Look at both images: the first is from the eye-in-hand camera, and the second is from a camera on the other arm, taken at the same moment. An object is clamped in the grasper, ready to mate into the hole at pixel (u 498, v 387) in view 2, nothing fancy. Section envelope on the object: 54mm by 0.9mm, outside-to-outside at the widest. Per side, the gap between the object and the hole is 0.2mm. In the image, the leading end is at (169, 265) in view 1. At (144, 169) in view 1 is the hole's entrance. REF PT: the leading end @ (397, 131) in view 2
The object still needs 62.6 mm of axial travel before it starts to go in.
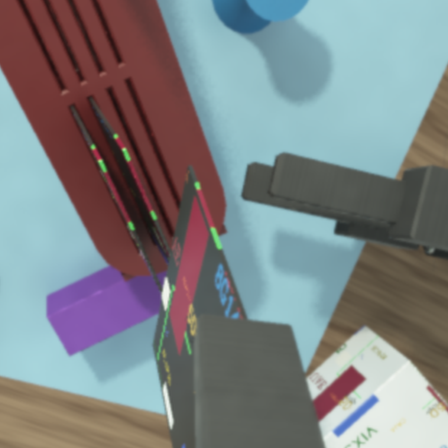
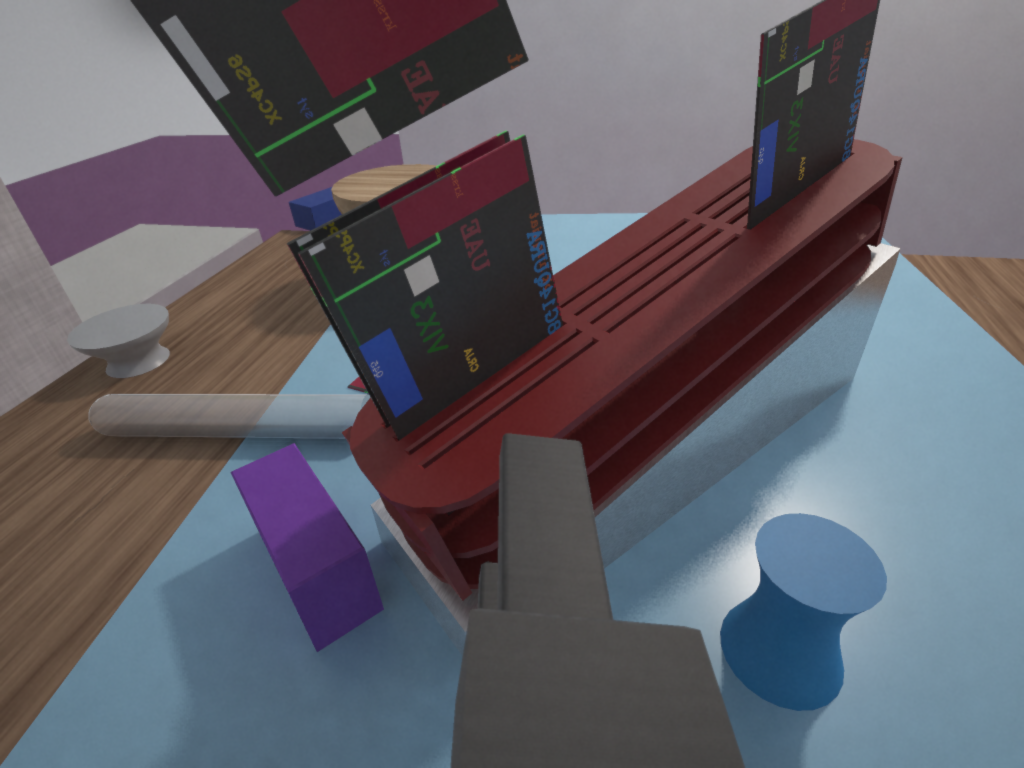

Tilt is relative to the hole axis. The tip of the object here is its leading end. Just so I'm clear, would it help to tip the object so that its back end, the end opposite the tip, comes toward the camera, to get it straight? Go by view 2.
Yes

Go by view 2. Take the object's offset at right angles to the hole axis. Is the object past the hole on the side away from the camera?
Yes

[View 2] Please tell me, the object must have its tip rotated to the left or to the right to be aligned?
To the left.

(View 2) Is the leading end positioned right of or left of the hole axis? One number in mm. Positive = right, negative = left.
-3.2

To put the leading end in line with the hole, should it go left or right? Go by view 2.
Right

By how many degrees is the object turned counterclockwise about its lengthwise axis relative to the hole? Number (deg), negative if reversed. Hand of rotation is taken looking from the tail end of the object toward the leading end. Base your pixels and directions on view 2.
-29
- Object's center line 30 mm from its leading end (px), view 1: (191, 352)
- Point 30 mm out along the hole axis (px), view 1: (166, 202)
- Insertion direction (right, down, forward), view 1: [-0.27, -0.53, 0.80]
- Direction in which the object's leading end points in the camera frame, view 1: [-0.18, -0.68, 0.71]
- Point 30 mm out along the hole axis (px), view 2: (467, 289)
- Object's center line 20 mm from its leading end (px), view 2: (334, 16)
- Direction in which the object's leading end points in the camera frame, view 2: [0.41, 0.70, 0.59]
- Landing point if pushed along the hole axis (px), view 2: (480, 373)
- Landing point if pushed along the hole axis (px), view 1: (121, 179)

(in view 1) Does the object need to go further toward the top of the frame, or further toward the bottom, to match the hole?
Further toward the top
